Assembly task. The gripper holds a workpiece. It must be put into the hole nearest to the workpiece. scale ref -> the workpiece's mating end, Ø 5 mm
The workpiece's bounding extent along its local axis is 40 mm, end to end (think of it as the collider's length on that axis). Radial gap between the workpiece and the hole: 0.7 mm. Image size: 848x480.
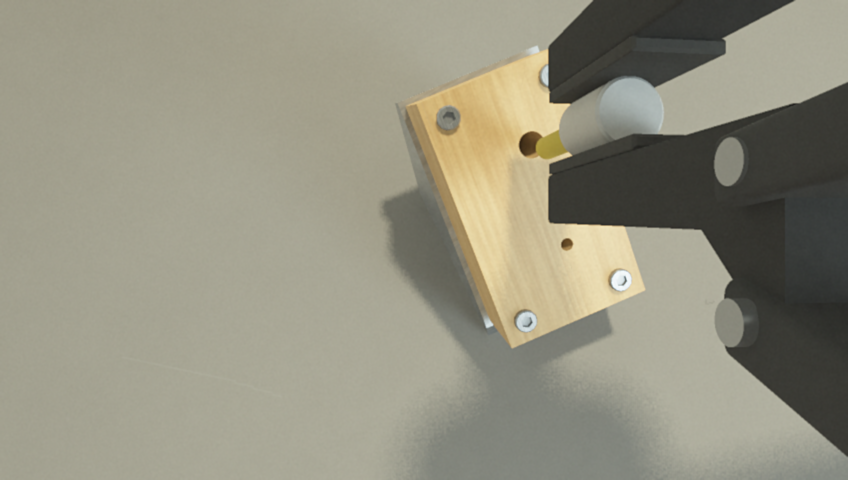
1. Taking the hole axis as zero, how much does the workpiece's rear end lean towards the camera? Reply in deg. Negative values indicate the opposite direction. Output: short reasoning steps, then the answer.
Leading end at [546, 148]
30 mm back along its center line: [603, 123]
If it were straight, that would be at [603, 155]
The difference has a component of 3.7 px towards the camera
At about 5.49 px/mm, that's 3.7 / 5.49 = 0.7 mm
Its rear end leans asin(0.7 / 30) = 1° that way, so its leading end points away from the camera
Answer: 1
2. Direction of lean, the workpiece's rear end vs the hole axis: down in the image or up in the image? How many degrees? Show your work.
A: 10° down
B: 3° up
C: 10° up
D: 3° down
Leading end at [546, 148]
30 mm back along its center line: [603, 123]
If it were straight, that would be at [603, 155]
The difference has a component of 31.6 px up in the image
At about 5.9 px/mm, that's 31.6 / 5.9 = 5.4 mm
Its rear end leans asin(5.4 / 30) = 10° that way, so its leading end points down in the image
Answer: C
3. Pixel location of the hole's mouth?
[531, 144]
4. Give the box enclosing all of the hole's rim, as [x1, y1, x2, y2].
[518, 131, 544, 158]
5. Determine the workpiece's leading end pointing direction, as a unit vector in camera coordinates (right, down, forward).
[-0.14, 0.00, 0.99]
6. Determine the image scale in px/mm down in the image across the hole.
4.4
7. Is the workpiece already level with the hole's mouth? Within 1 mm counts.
No
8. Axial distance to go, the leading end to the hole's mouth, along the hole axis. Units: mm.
9.3 mm
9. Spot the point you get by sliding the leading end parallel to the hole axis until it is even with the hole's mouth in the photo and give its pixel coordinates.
[533, 146]
